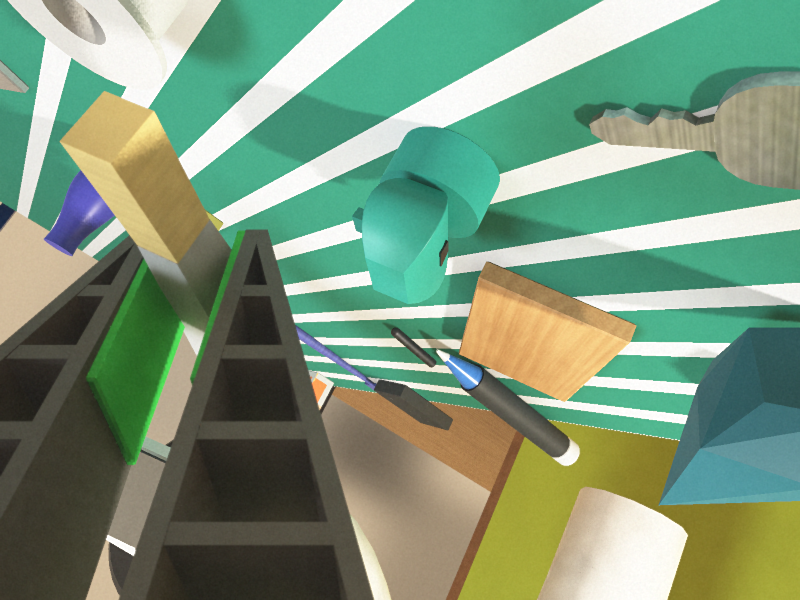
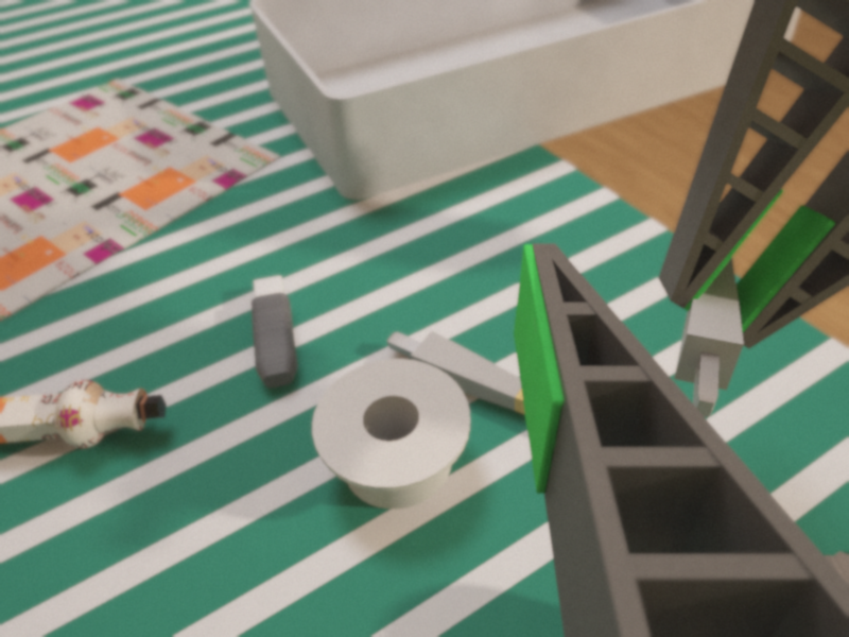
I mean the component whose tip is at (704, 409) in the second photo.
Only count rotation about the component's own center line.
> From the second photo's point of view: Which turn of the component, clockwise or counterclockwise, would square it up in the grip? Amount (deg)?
26° clockwise

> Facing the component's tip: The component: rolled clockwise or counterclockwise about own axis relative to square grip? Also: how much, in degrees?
26° counterclockwise
